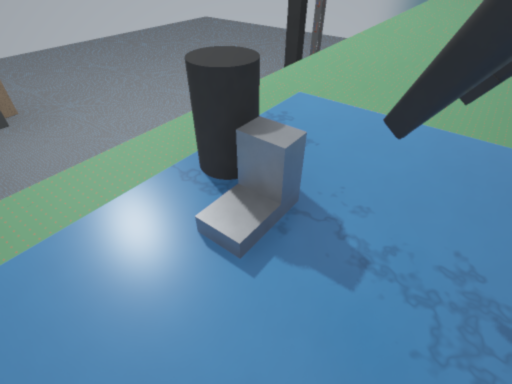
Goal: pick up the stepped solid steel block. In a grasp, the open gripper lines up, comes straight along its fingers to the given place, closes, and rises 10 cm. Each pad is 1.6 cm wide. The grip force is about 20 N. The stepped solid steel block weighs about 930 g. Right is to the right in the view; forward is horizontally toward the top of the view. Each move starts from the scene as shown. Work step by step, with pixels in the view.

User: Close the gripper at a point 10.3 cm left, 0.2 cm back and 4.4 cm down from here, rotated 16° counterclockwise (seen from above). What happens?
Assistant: Open fingertips: (245, 191) and (304, 144)
Their height above the table: 3.9 cm
Way in: clear.
The fingers overlap it by 3.1 cm from their tips.
Width at the pads: 2.8 cm
Once gripped, the pads press on it head-on.
Weight: about 930 g
Center of mass: (260, 182)
The pads can hold that.
Answer: It's held firmly, and lifts cleanly.

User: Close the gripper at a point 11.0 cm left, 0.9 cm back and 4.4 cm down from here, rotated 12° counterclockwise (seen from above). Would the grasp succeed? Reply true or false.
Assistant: Open fingertips: (232, 195) and (299, 148)
Their height above the table: 4.0 cm
Way in: clear.
The fingers overlap it by 3.1 cm from their tips.
Width at the pads: 2.9 cm
Once gripped, the pads press on it head-on.
Weight: about 930 g
Center of mass: (260, 182)
The pads can hold that.
Answer: true

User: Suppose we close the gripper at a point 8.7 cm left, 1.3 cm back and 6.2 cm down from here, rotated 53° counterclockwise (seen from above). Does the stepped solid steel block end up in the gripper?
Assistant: Open fingertips: (304, 230) and (293, 163)
Their height above the table: 2.1 cm
Way in: clear.
The fingers overlap it by 2.1 cm from their tips.
They meet a corner or a slope.
That's too steep for friction to hold.
Answer: No
